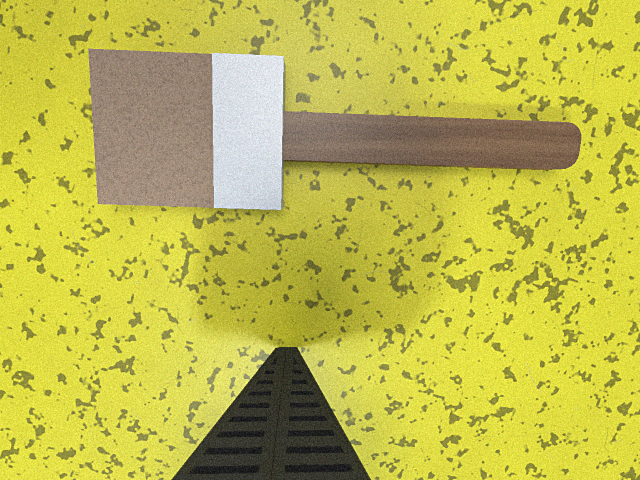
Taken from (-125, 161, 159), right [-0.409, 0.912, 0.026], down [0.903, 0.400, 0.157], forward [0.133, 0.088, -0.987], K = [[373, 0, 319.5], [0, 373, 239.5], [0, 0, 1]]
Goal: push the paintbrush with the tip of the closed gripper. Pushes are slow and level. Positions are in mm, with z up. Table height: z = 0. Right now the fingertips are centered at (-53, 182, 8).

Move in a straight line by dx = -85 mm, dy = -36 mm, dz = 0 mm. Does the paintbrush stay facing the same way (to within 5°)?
Yes

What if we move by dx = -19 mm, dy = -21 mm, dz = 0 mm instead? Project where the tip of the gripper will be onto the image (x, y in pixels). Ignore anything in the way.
(259, 296)
